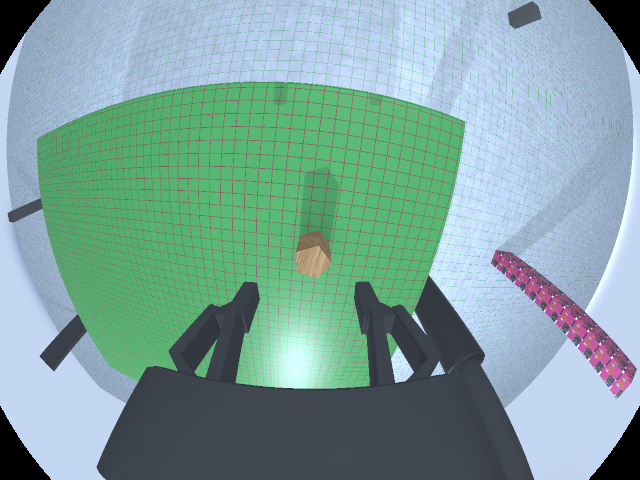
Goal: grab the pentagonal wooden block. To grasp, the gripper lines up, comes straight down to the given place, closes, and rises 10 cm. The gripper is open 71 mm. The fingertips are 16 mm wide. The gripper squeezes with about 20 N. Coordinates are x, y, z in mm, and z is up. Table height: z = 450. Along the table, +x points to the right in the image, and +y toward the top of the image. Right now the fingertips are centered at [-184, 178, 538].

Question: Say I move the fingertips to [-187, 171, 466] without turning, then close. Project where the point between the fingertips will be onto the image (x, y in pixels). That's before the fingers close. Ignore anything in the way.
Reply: [306, 256]

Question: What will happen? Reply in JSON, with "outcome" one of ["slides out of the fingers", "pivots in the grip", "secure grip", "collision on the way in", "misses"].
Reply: {"outcome": "secure grip"}

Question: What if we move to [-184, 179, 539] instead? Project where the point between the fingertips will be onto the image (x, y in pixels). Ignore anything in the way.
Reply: [305, 291]

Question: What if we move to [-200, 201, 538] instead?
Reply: [282, 264]
